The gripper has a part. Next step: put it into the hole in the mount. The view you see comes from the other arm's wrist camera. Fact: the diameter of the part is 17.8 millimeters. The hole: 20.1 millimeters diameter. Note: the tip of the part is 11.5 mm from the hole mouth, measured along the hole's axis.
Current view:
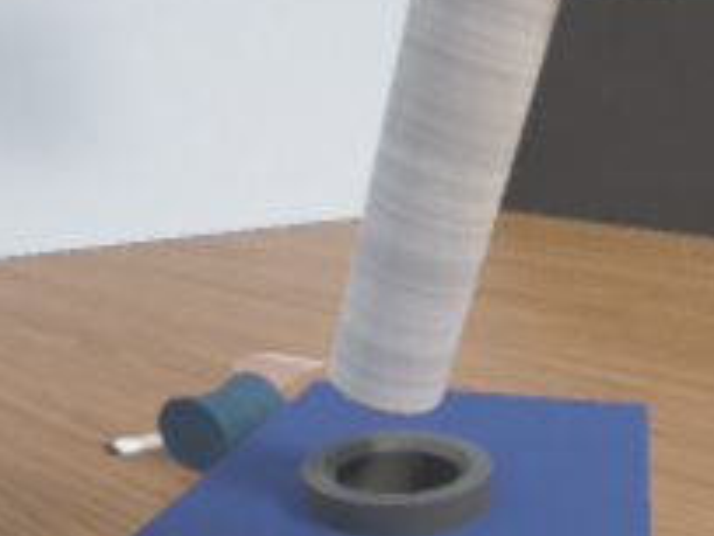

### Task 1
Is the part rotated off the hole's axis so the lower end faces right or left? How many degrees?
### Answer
14 degrees left
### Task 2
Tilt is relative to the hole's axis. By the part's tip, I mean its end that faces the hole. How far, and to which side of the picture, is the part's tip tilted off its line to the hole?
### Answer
14° to the left
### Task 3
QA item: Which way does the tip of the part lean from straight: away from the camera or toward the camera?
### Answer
The tip leans 10° away from the camera.
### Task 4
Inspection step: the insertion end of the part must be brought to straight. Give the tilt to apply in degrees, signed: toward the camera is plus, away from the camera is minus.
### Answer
10°
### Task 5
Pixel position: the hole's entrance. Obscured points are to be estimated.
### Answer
[398, 463]
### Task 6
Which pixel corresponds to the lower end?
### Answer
[383, 393]
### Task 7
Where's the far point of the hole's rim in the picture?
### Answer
[397, 440]
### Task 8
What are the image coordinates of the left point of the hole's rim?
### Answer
[334, 465]
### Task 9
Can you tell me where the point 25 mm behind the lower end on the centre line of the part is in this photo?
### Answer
[422, 242]
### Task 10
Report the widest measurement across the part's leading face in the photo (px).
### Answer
89
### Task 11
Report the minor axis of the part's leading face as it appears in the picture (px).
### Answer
41
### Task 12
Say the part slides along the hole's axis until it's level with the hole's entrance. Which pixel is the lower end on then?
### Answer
[385, 460]
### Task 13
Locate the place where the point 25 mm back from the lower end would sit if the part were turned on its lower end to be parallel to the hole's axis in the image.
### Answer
[377, 229]
